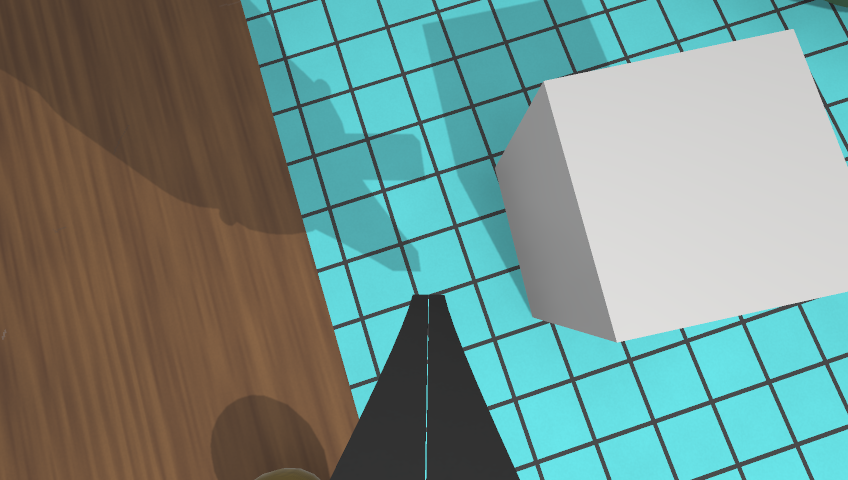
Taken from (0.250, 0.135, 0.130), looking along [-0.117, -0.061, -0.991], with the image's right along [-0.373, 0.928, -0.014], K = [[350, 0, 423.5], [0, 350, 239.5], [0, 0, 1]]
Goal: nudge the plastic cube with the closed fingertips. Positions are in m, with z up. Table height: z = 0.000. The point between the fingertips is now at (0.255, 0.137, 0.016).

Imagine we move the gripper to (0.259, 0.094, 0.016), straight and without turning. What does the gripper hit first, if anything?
Nothing

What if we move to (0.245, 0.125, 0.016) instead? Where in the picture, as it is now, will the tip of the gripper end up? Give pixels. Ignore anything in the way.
(406, 260)
